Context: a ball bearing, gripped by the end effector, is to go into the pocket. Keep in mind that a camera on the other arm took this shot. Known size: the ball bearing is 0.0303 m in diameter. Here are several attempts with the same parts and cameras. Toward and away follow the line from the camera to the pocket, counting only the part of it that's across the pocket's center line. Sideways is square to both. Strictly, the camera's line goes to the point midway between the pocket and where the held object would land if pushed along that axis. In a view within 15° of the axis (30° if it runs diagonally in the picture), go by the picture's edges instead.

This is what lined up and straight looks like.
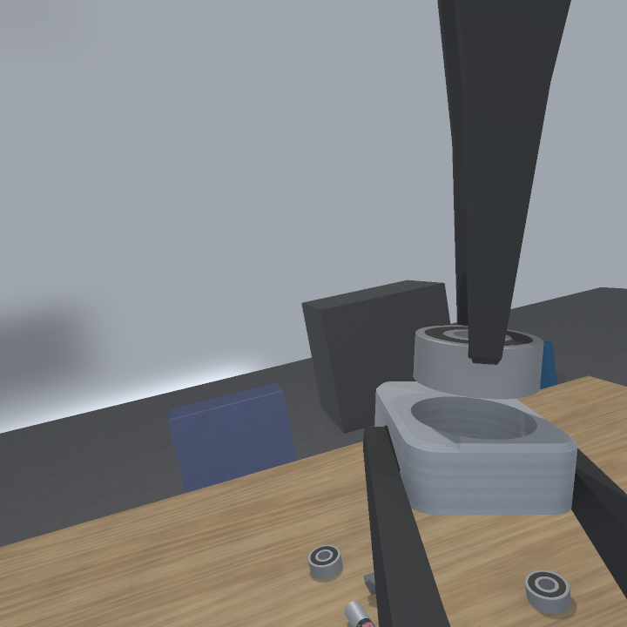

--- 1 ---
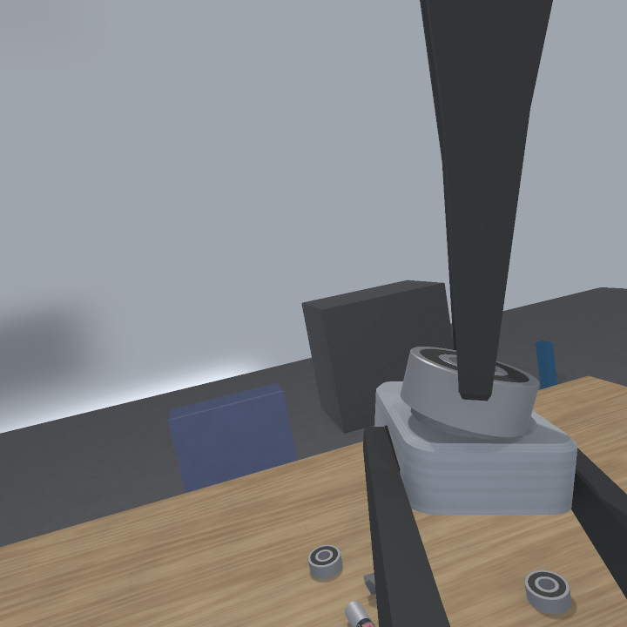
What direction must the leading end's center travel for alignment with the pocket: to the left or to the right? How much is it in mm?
Right, 2.5 mm

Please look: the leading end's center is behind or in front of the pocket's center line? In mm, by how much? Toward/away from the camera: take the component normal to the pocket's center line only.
In front, 6.1 mm
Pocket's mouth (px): (471, 415)
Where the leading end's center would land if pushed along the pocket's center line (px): (460, 422)
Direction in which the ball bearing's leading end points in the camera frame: [-0.19, 0.97, 0.15]

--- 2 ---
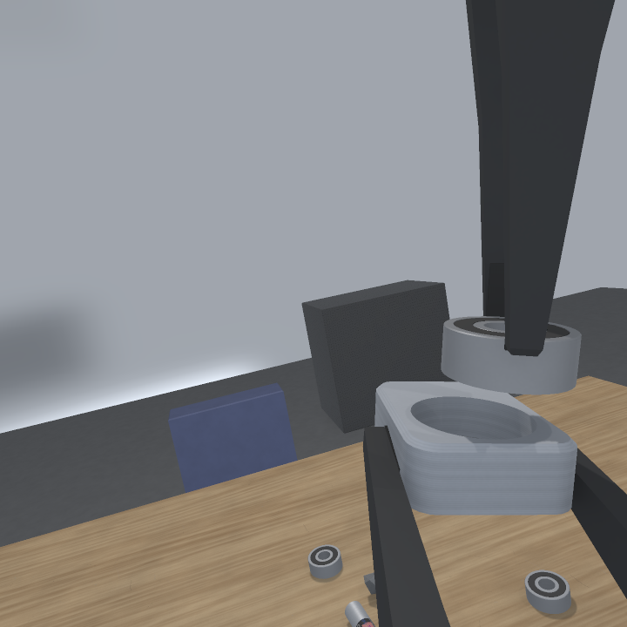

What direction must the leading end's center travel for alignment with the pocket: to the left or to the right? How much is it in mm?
Left, 7.2 mm

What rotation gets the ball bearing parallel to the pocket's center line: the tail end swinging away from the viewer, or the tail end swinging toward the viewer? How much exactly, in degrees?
Away, 1°

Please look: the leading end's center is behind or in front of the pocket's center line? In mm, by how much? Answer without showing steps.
In front, 2.4 mm
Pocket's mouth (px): (471, 415)
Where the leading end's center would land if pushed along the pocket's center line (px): (501, 422)
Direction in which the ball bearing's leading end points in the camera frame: [-0.01, 0.99, 0.16]

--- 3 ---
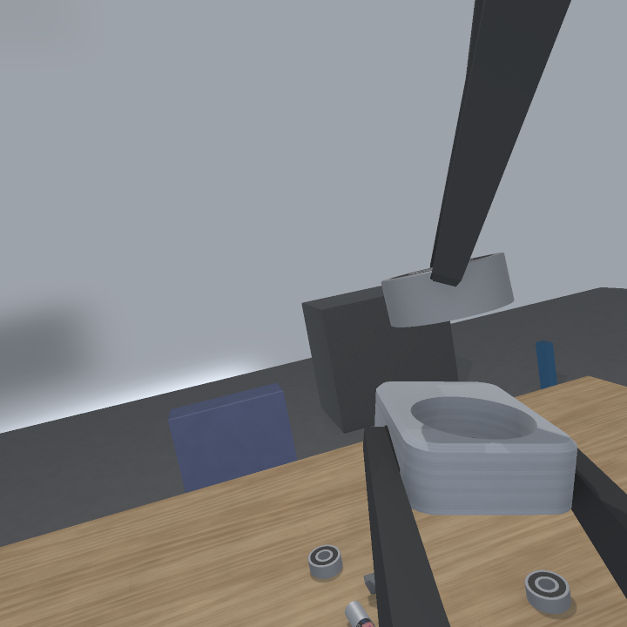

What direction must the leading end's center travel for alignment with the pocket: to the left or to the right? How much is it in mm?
Right, 6.7 mm
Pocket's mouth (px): (471, 415)
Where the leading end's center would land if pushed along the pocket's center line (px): (444, 413)
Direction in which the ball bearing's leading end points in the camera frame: [0.24, 0.97, 0.06]

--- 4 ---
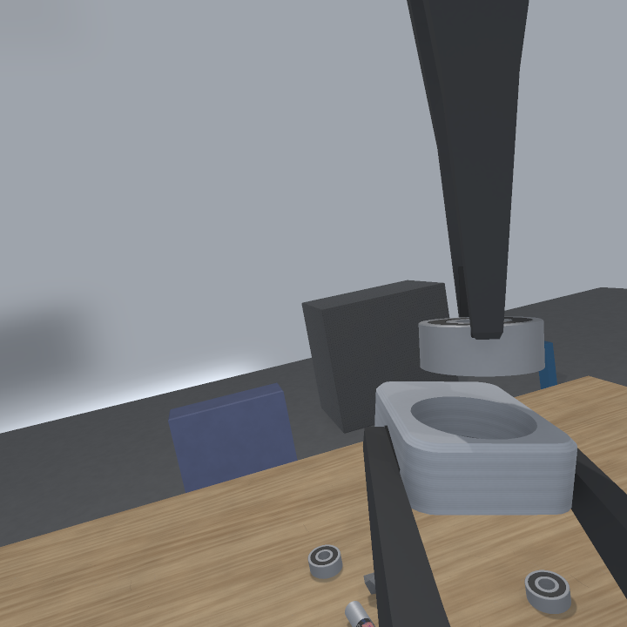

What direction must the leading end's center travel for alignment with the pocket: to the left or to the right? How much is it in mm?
Left, 1.2 mm

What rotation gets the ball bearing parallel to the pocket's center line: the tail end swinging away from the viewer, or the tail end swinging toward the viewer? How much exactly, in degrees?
Toward, 4°

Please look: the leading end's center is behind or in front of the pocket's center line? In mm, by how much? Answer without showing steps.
Behind, 3.4 mm
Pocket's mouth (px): (471, 415)
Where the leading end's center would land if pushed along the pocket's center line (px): (476, 411)
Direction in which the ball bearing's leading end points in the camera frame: [0.05, 1.00, 0.05]

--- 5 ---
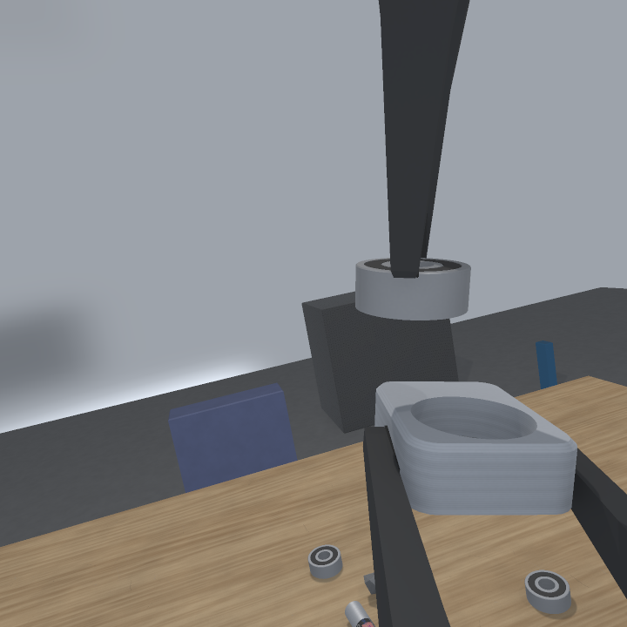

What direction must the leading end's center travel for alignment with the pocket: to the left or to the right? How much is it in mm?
Right, 17.2 mm

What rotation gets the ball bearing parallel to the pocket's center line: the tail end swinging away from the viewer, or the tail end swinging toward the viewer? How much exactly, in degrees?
Away, 6°

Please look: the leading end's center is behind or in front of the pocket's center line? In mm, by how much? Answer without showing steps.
Behind, 8.0 mm
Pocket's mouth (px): (471, 415)
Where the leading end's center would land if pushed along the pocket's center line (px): (405, 399)
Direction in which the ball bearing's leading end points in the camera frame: [0.01, 0.97, 0.24]

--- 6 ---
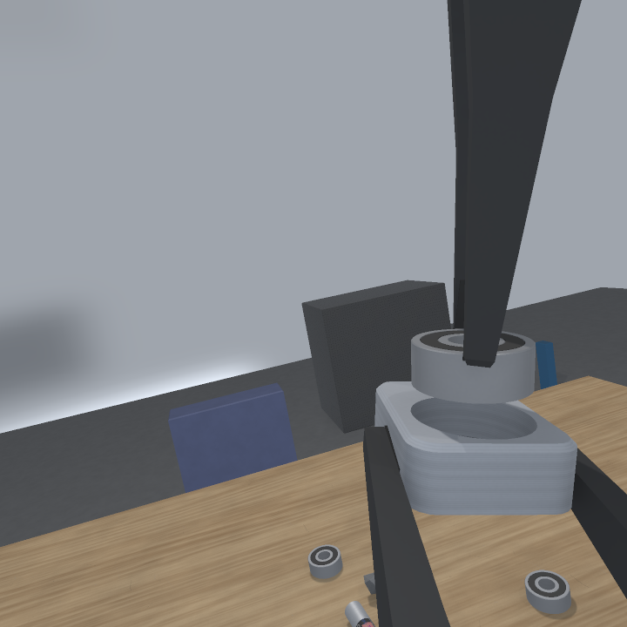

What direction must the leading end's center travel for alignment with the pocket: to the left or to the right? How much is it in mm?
Right, 0.8 mm

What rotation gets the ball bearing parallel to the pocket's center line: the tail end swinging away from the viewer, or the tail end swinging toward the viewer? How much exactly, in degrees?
Away, 2°

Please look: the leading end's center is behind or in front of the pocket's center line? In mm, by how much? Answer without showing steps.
Behind, 3.1 mm
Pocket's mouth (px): (471, 415)
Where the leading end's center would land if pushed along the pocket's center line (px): (468, 411)
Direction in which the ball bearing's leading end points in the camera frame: [0.04, 0.99, 0.16]

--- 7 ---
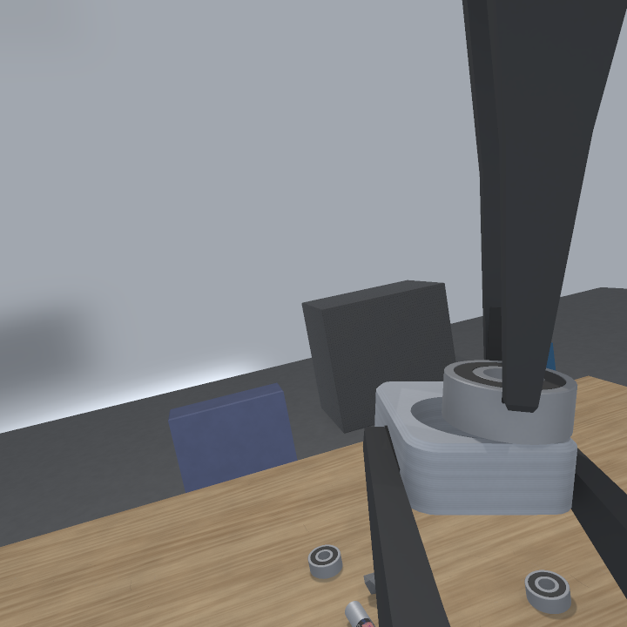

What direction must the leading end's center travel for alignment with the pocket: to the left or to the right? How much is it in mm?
Left, 7.8 mm

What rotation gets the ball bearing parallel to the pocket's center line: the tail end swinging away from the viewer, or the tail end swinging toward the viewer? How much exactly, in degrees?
0°

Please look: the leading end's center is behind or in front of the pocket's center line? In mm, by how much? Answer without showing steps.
In front, 0.3 mm
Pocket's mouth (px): (471, 415)
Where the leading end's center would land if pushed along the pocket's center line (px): (504, 420)
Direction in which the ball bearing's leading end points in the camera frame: [-0.02, 0.99, 0.14]
